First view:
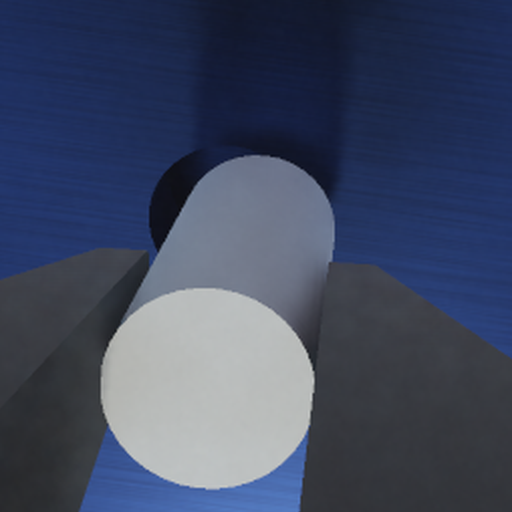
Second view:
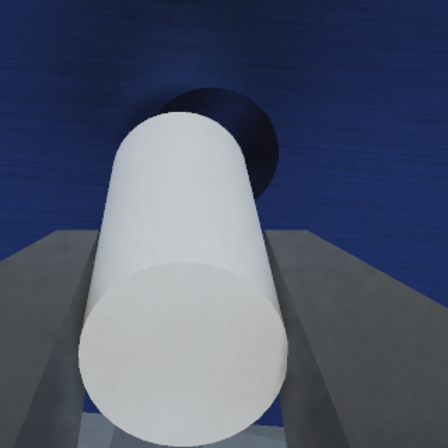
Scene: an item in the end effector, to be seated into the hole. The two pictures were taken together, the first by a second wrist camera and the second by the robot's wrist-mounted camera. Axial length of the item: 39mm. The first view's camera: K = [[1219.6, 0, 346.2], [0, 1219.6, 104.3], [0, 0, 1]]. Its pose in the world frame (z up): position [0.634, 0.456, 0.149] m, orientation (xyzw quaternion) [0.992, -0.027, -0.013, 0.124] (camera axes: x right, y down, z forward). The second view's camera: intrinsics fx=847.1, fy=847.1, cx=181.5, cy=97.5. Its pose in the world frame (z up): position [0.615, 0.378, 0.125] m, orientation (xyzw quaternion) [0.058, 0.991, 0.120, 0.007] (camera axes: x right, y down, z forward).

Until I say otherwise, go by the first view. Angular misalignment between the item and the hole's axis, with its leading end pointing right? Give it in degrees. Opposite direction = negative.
+1

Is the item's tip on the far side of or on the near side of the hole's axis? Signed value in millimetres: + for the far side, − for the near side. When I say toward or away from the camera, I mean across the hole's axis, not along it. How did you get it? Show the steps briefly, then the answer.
The first view: leading end at [258, 229], hole at [226, 220]
The second view: leading end at [179, 175], hole at [211, 153]
Let g be the gap along the axis, d the offset away from the first view's camera, and s the offset to the right in the first view
s ≈ 3.7 mm
In the first view it looks -0.2 mm out along the axis: 0.35 g + 0.93 d - 0.04 s = -0.2
In the second view it looks 2.3 mm out along the axis: 0.3 g - 0.89 d - 0.33 s = 2.3
Solving: g = 5.5 mm, d = -2.1 mm
Answer: -2.1

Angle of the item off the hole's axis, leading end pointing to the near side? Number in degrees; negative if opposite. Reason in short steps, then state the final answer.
If it were straight, the item would be seen about 21° from end-on
It's seen about 19° from end-on
Its tail end leans 21 - 19 = 2° to the near side, so its leading end points to the far side
Answer: -2
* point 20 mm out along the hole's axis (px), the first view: [202, 291]
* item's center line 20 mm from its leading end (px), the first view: [236, 298]
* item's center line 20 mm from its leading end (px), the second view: [181, 248]
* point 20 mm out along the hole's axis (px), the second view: [217, 211]
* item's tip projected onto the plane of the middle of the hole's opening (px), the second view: [179, 162]
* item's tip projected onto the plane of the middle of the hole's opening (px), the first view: [262, 212]

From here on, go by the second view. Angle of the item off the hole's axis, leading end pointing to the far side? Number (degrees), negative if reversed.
-2

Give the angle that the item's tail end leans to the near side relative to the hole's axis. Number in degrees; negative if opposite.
-2
